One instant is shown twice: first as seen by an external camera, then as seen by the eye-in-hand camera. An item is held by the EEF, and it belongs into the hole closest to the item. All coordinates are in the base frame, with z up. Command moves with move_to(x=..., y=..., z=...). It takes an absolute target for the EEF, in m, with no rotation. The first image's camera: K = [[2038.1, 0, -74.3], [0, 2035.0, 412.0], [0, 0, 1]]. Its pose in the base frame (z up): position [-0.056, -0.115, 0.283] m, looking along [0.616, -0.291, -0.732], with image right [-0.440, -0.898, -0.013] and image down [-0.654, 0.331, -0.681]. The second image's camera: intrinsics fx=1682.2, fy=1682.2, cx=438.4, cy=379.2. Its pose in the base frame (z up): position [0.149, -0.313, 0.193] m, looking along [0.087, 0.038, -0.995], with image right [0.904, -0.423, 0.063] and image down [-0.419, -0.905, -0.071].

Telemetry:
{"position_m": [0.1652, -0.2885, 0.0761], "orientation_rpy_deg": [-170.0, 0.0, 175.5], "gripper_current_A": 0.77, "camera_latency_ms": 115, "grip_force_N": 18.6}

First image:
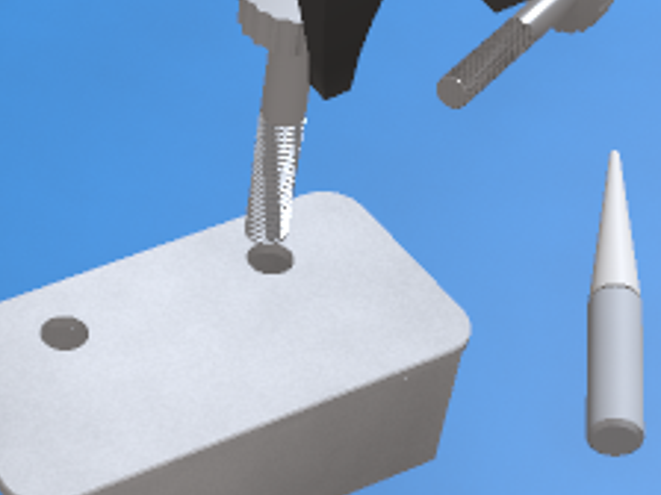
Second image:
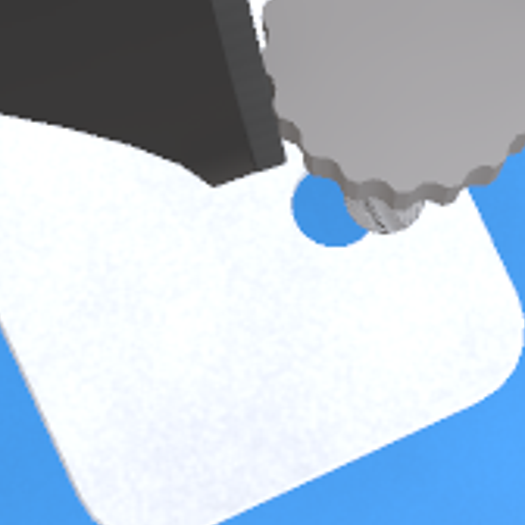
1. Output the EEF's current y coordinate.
-0.2885 m
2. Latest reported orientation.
[-170.0, 0.0, 175.5]
